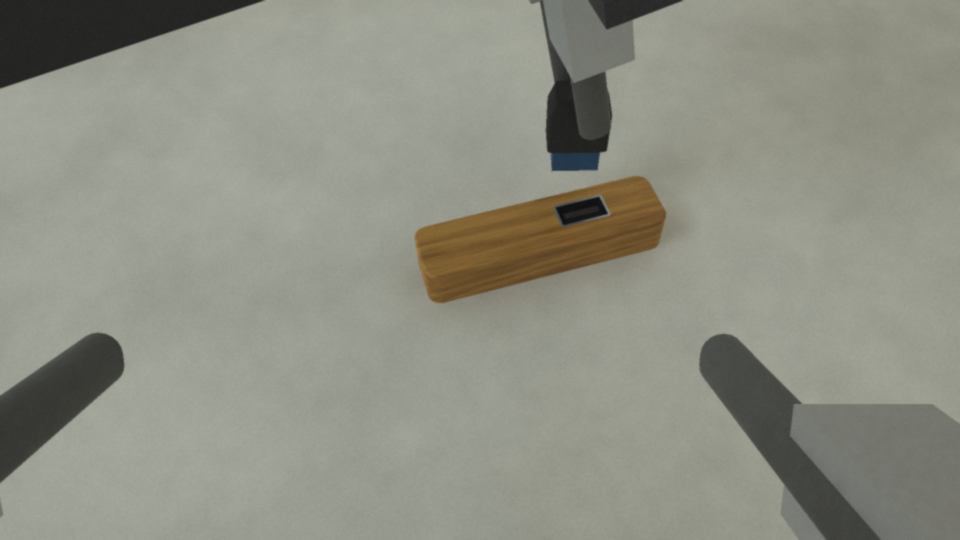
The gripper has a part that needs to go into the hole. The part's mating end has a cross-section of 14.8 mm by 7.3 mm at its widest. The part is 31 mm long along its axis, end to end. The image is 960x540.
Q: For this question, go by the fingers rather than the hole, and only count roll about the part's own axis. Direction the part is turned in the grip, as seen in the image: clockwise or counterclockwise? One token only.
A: clockwise

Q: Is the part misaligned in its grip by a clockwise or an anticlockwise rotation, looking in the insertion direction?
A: Clockwise

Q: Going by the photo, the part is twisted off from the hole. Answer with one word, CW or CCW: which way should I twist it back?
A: CCW

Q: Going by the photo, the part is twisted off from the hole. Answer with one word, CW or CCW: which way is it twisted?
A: CW

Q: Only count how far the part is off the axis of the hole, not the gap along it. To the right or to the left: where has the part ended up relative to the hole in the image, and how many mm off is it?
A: To the left, 4 mm

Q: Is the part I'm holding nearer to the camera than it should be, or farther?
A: It's farther than it should be.

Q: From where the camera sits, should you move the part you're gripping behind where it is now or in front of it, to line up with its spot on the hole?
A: In front
